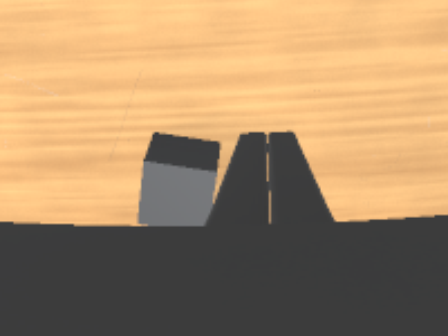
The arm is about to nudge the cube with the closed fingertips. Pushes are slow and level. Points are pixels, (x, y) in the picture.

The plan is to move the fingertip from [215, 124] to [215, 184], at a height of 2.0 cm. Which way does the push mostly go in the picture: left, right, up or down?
down

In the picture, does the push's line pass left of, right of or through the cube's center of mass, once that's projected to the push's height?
Right of it

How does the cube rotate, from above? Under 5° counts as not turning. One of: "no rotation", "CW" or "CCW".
CW
